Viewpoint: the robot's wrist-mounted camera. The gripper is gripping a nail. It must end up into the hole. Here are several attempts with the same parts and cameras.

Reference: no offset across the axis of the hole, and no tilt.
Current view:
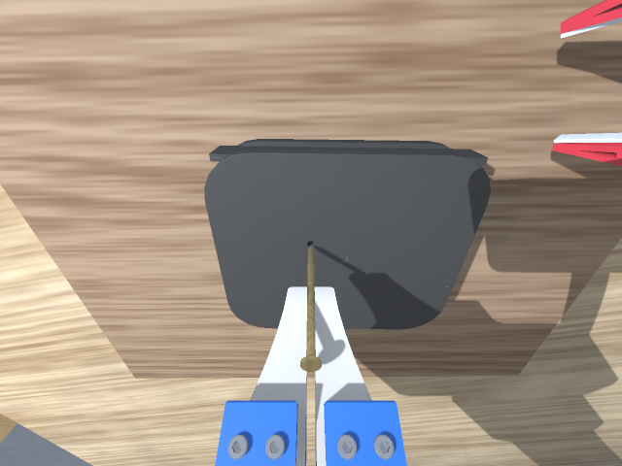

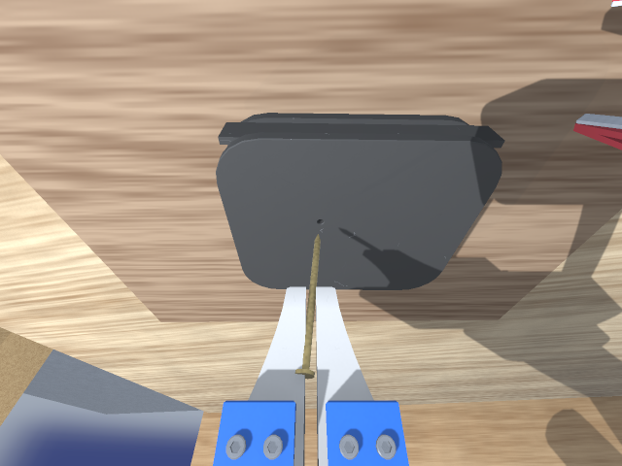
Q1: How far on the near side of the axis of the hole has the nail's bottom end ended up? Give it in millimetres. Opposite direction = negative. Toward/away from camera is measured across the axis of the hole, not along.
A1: +3.3
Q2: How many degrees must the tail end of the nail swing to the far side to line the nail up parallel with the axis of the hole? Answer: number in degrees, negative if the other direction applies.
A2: 0
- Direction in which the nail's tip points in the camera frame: [0.09, -0.72, 0.69]
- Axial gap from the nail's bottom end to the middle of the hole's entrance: 11.1 mm
